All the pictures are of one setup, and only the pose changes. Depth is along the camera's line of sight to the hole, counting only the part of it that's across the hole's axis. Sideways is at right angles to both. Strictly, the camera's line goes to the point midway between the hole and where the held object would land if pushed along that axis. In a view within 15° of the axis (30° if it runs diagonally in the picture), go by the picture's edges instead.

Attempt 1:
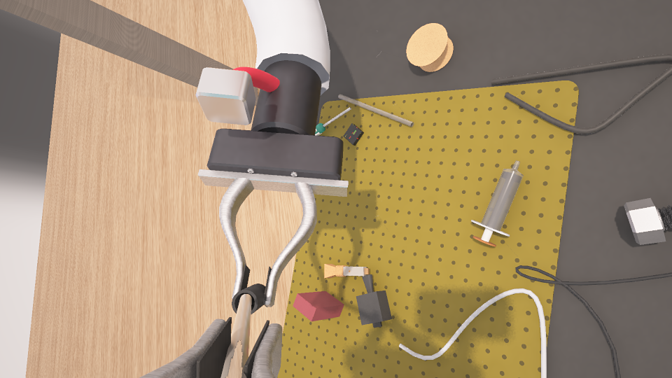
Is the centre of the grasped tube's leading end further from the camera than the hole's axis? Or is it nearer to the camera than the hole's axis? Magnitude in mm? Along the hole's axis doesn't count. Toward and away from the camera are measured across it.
7.7 mm nearer
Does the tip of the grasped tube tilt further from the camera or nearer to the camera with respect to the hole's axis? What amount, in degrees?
11° further
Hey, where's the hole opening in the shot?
x=244, y=303
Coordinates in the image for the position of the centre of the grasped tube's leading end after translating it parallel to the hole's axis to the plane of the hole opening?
x=254, y=294

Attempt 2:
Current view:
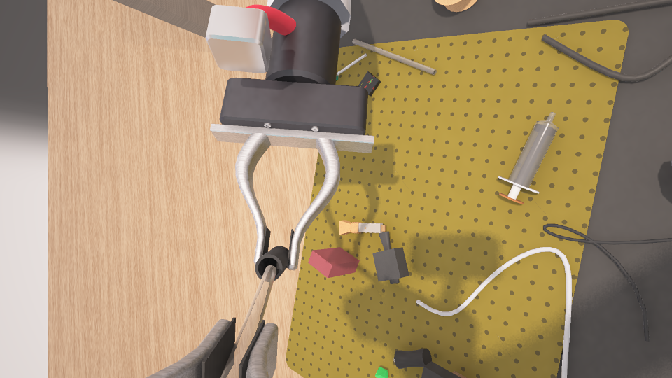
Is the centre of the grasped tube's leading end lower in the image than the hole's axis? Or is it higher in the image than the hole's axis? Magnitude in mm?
1.0 mm lower
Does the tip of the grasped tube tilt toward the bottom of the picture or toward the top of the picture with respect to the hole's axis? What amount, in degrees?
3° up
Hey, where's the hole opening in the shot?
x=268, y=268
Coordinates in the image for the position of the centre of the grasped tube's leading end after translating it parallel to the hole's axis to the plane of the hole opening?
x=271, y=269
